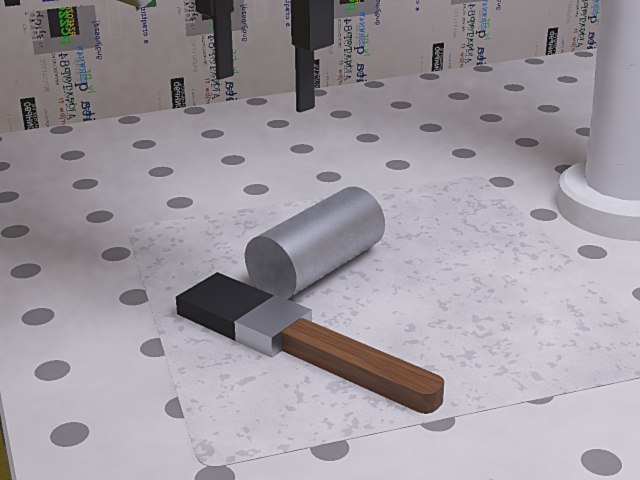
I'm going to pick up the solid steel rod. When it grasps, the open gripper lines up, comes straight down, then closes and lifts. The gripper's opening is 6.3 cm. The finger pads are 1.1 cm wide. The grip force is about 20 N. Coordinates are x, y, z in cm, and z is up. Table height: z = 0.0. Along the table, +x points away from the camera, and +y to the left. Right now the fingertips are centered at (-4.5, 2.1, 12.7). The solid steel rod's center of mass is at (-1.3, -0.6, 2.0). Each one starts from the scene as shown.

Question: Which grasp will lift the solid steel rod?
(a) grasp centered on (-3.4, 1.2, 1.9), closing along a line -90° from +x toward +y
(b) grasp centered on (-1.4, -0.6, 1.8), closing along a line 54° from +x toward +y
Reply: (b)
